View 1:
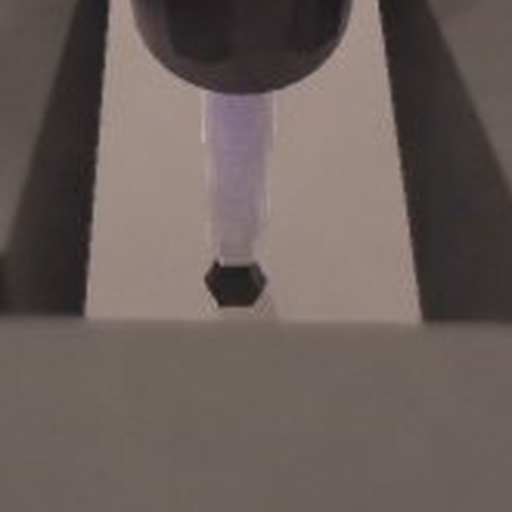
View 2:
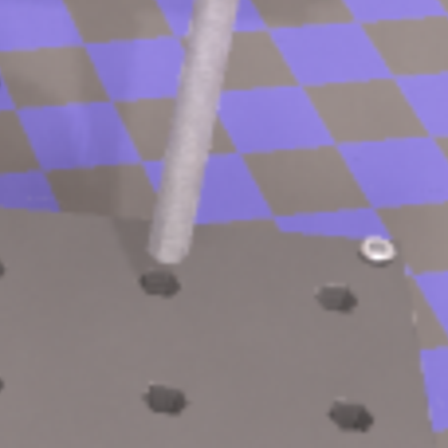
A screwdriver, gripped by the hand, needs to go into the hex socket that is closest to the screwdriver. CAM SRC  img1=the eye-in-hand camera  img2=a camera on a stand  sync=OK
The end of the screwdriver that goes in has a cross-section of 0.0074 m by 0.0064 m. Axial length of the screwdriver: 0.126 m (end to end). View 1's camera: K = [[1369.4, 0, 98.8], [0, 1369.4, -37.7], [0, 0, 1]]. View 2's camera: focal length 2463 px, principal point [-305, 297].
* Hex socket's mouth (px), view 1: [235, 281]
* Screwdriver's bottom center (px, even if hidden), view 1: [235, 241]
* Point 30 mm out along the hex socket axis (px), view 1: [237, 205]
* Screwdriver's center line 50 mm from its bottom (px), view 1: [238, 77]
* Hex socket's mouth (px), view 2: [159, 282]
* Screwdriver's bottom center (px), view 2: [167, 253]
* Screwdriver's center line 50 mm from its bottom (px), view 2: [210, 28]
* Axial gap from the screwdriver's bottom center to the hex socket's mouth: 9.1 mm
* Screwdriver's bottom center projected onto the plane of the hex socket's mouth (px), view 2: [160, 290]
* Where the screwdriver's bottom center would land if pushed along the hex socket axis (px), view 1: [235, 263]

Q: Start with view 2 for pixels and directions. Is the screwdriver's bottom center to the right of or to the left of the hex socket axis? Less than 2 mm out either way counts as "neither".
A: neither

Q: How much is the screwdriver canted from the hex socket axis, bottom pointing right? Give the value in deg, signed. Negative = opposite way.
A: 0

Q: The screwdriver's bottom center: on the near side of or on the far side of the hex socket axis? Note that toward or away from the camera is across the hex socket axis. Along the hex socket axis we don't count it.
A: Near side

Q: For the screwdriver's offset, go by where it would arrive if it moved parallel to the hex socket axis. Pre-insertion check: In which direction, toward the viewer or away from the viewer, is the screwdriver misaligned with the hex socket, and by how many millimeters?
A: Toward the viewer, 2.4 mm

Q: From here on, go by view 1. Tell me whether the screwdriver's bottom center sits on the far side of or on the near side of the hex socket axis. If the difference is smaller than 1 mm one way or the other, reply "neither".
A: Far side
